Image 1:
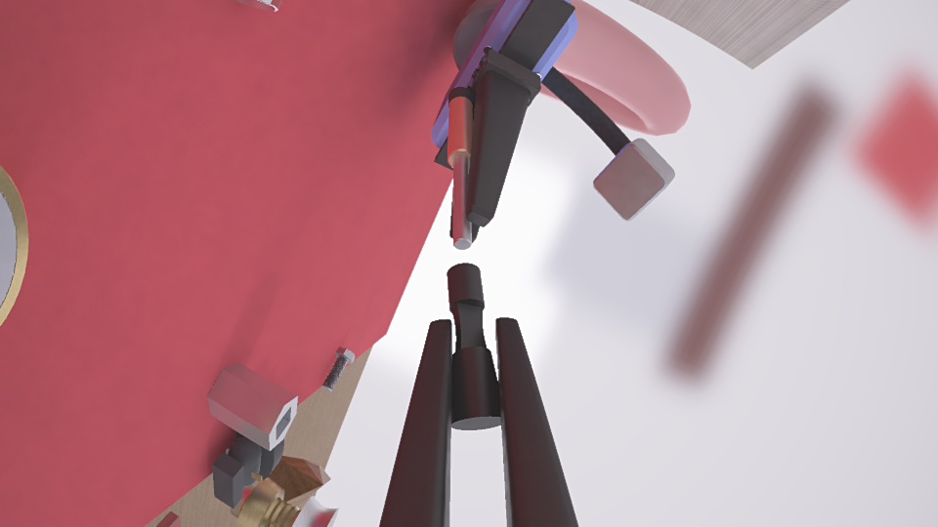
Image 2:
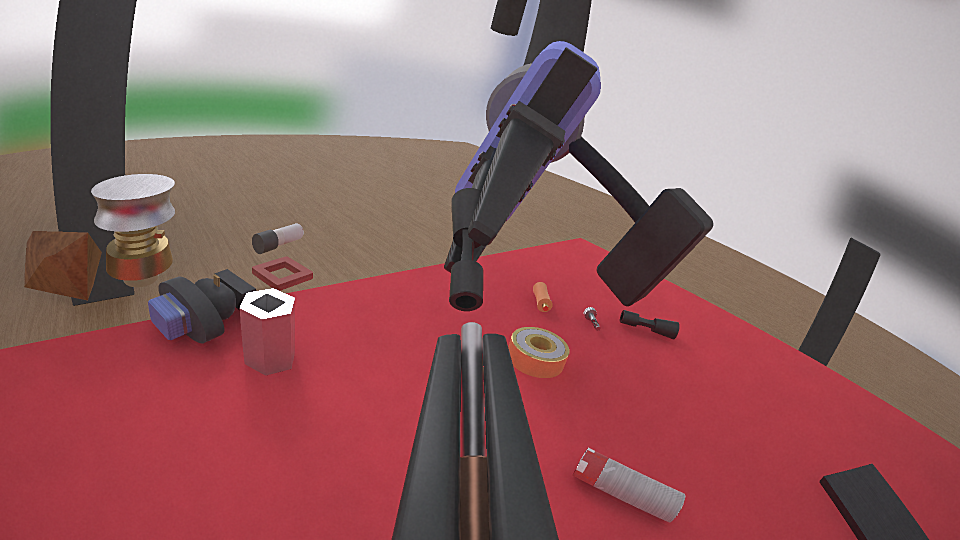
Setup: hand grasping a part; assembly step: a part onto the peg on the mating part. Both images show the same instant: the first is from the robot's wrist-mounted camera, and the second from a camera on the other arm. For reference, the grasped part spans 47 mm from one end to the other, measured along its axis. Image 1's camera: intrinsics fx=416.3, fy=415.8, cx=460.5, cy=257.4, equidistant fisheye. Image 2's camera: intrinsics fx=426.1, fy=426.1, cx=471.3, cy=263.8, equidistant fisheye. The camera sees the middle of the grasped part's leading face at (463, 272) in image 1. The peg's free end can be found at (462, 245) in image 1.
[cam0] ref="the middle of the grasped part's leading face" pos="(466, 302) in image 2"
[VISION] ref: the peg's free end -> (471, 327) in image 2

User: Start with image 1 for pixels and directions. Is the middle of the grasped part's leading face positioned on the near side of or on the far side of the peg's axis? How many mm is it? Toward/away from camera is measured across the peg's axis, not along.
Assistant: 1.9 mm to the far side
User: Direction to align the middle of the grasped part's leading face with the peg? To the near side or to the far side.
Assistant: near side
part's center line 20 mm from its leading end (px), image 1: (469, 330)
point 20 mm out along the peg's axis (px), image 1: (463, 299)
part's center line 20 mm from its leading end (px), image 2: (467, 254)
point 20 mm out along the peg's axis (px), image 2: (470, 278)
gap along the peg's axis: 9.0 mm
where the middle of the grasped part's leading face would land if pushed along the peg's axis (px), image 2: (466, 325)
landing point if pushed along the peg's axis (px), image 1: (463, 248)
